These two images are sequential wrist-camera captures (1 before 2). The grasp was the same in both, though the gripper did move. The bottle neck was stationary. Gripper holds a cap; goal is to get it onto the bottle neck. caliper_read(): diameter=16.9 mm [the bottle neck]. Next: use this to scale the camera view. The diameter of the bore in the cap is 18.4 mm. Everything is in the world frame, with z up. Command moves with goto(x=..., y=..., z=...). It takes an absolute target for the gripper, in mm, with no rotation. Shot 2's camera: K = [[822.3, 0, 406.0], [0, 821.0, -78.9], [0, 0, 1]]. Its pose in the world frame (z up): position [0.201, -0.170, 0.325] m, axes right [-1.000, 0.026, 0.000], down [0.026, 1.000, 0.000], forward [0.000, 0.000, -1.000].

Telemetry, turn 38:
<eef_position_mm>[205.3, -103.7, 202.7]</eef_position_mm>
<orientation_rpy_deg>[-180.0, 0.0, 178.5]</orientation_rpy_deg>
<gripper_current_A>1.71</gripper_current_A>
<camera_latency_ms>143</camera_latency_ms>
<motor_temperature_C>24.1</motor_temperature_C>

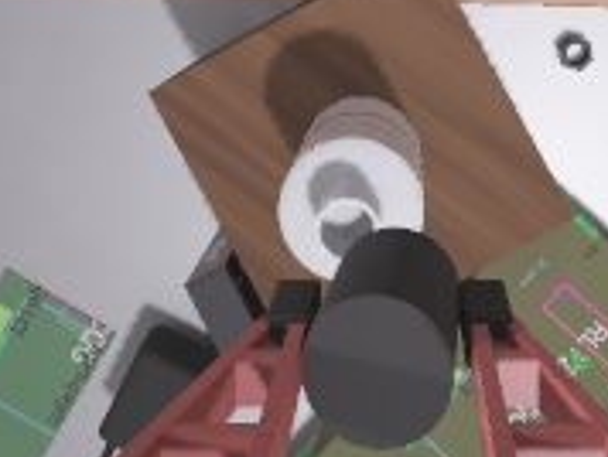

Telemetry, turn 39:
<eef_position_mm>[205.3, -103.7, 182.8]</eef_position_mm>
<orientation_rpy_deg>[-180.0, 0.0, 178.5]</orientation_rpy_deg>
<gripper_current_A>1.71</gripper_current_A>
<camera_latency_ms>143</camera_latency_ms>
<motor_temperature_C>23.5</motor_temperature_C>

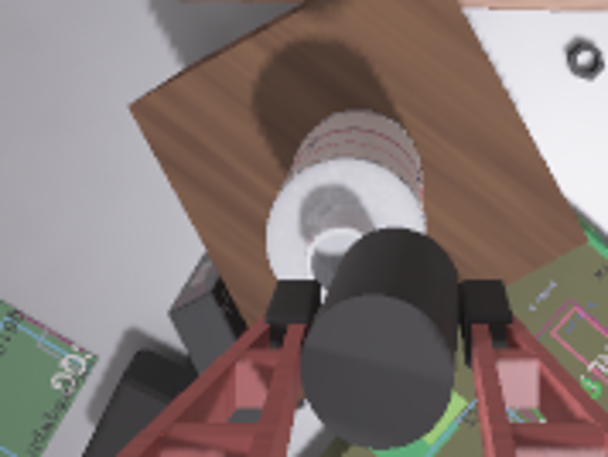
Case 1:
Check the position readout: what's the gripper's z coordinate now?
182.8 mm

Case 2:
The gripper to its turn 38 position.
goto(x=205.3, y=-103.7, z=202.7)

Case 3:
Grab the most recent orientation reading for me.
[-180.0, 0.0, 178.5]
